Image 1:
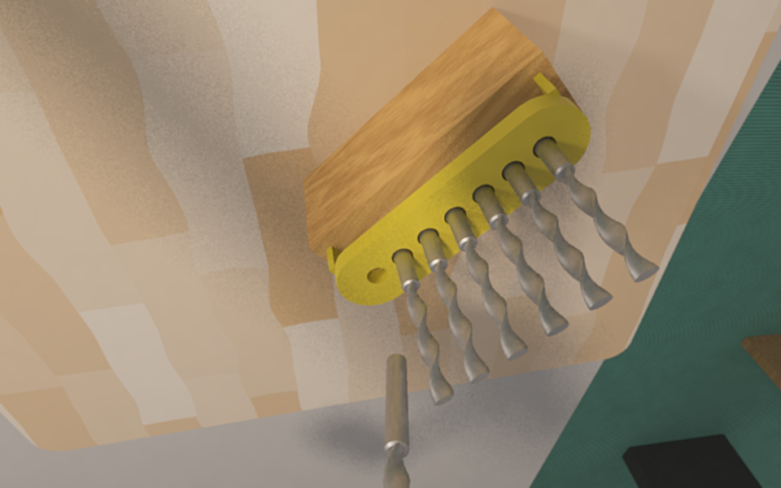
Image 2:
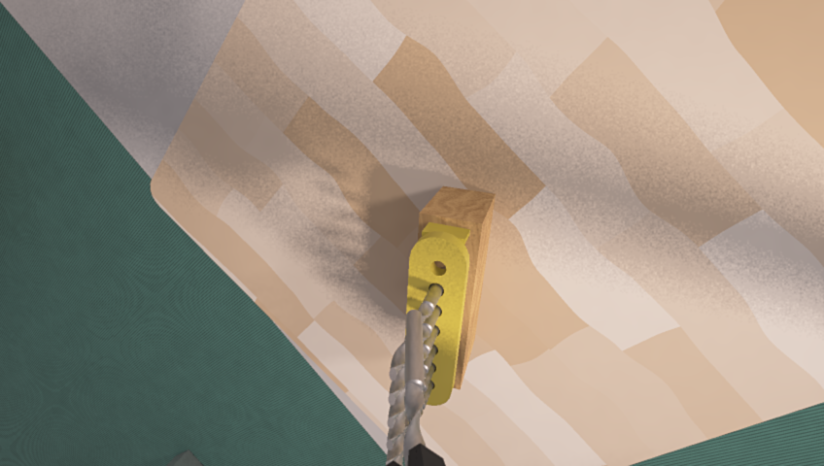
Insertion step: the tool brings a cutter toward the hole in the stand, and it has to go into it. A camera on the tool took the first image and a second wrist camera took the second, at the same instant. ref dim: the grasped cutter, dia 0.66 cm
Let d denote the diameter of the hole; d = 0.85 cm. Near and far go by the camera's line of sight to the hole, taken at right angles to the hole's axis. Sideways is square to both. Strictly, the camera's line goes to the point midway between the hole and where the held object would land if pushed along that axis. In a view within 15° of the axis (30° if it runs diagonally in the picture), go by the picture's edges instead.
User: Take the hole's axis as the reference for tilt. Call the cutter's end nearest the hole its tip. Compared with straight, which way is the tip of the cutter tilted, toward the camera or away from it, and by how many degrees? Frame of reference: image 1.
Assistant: Away from the camera, 17°
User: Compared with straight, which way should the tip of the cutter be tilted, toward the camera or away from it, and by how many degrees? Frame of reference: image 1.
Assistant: Toward the camera, 17°
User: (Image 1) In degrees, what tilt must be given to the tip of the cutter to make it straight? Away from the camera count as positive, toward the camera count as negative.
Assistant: -17°
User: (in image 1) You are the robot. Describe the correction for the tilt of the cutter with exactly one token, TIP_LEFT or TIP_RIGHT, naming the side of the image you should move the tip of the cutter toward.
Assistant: TIP_LEFT
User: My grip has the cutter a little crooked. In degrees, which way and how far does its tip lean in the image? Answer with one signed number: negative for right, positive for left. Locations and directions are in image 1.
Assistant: -8°
